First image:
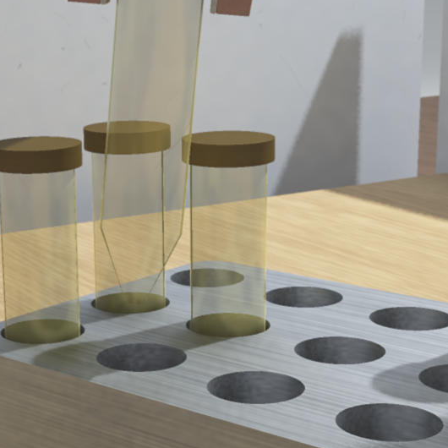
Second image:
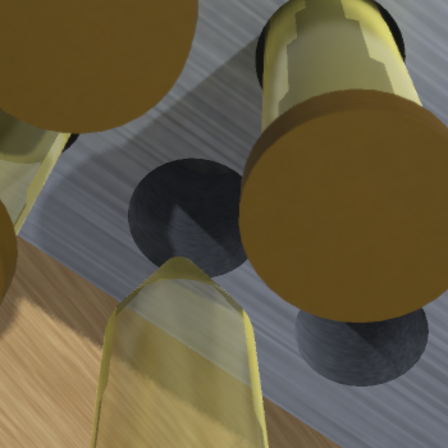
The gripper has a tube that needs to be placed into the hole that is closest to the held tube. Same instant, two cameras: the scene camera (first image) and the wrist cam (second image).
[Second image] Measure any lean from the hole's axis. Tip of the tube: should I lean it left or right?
Right.
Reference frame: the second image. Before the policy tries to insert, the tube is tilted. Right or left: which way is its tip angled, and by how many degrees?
Left, 6 degrees
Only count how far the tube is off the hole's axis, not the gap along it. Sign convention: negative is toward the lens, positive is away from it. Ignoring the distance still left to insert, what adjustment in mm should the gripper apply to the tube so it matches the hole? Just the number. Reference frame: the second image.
-1
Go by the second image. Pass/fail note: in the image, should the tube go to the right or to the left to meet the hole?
To the right
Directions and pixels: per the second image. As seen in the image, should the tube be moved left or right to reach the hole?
Right
